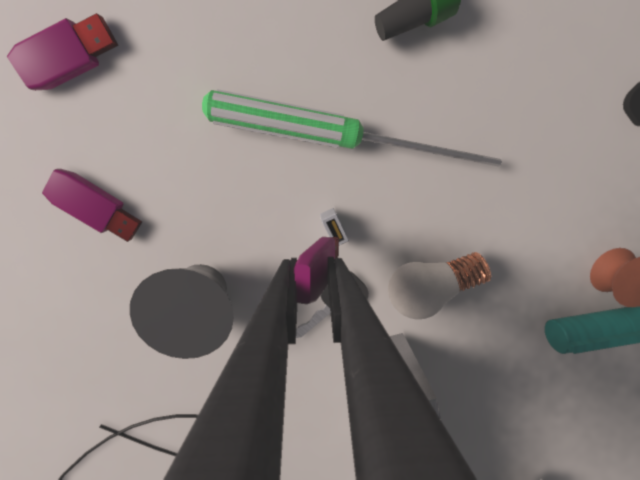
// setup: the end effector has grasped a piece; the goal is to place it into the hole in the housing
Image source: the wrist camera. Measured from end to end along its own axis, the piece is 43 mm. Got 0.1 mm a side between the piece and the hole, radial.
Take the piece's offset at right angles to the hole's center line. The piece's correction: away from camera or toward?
Toward the camera.
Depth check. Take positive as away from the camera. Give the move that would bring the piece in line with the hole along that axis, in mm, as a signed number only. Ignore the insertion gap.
-5.7
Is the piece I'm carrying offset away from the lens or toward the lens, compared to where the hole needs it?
It's offset away from the lens.
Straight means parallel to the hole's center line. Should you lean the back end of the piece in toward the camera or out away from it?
away
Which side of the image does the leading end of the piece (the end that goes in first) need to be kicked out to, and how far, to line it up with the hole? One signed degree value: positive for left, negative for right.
19°
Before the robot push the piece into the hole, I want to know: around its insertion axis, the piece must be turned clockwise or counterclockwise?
Counterclockwise
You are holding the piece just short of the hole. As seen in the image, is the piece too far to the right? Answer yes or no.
No
